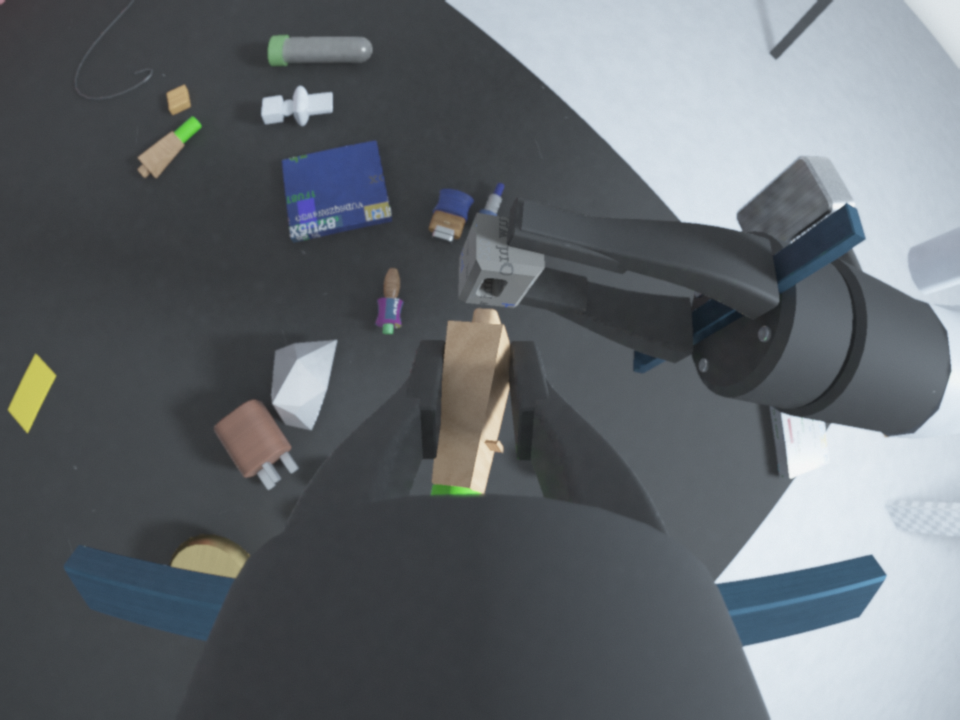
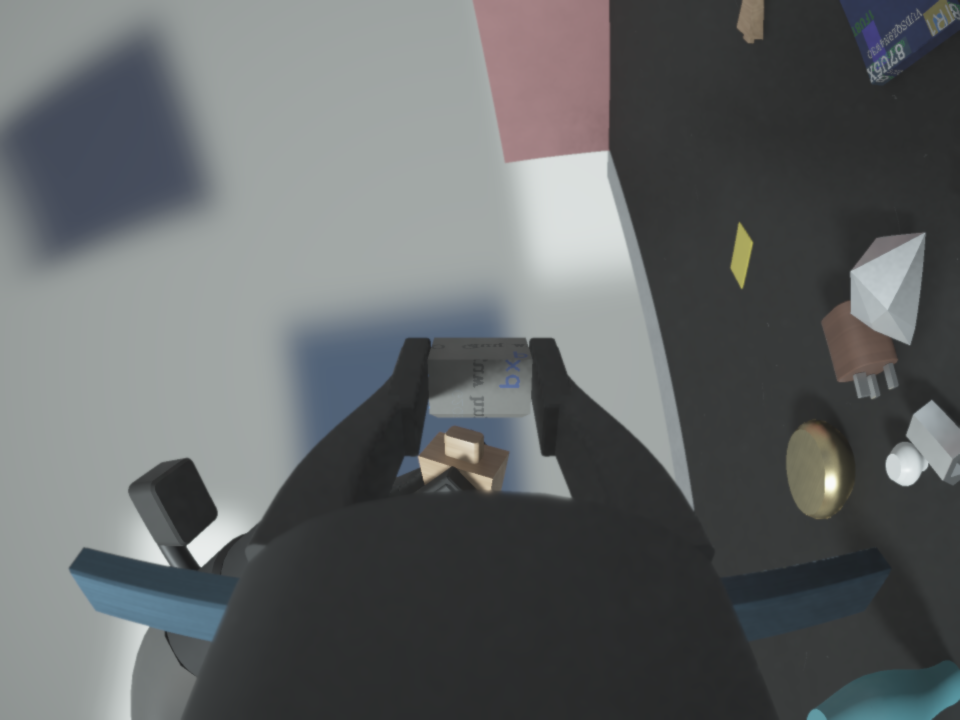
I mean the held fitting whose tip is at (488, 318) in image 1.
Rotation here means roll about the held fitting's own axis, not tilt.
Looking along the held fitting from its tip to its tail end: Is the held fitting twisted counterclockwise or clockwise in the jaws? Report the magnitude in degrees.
Clockwise, 11 deg
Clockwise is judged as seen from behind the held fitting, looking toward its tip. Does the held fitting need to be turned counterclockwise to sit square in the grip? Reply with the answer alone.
No
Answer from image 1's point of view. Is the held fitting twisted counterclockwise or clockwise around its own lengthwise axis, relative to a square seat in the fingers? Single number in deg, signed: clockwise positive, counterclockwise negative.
-11
